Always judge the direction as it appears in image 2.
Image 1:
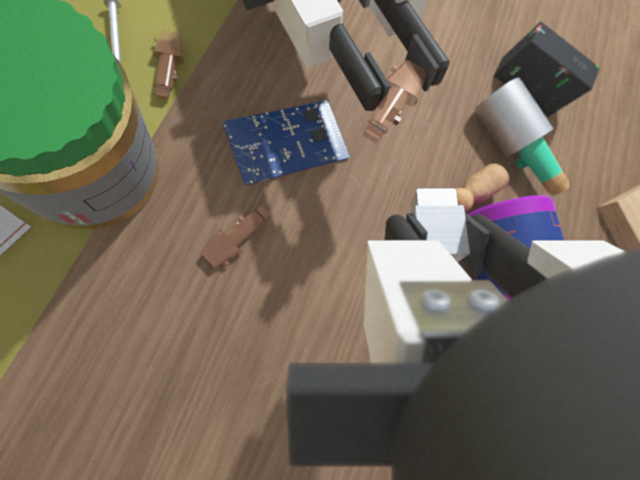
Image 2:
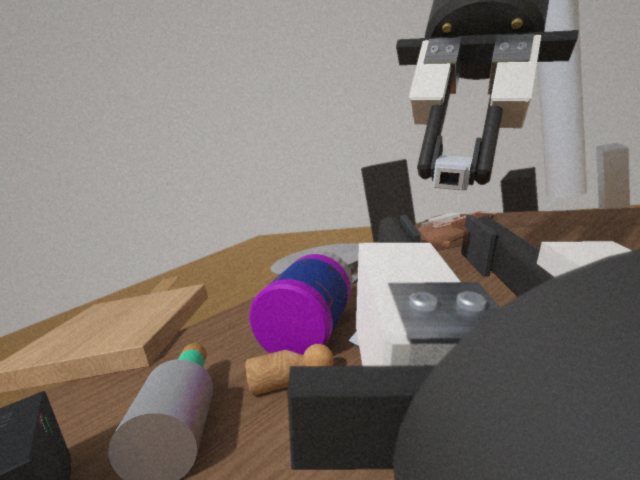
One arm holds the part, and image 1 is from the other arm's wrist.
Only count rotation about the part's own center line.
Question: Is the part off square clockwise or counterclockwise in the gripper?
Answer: Counterclockwise
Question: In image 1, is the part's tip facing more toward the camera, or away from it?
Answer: Toward
